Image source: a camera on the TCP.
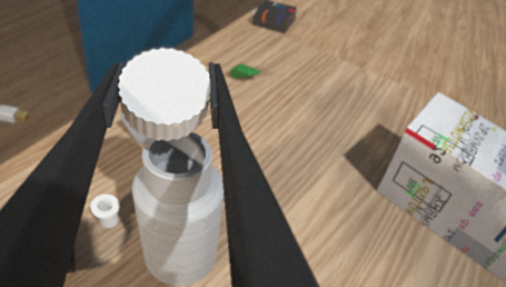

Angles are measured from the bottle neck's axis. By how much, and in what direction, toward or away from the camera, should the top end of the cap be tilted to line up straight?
18° away from the camera
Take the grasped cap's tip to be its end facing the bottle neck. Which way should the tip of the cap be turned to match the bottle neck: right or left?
Right
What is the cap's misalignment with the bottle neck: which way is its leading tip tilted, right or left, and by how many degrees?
Left, 3 degrees
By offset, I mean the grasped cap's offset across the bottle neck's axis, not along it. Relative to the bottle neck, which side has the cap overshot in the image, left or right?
Left
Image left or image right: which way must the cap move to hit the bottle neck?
Image right
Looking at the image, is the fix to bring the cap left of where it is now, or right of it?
The fix is to bring it right.
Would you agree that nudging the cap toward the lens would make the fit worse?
No
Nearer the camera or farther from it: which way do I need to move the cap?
Nearer the camera.
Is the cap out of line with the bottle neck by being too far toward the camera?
No
